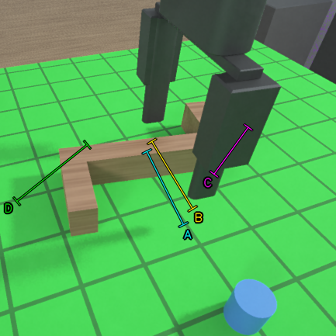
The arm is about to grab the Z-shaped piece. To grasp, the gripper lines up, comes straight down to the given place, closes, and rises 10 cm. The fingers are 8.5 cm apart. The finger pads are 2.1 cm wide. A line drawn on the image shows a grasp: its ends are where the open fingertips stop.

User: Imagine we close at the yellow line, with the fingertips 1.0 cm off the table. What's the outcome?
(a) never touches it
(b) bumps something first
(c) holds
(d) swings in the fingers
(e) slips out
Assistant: c
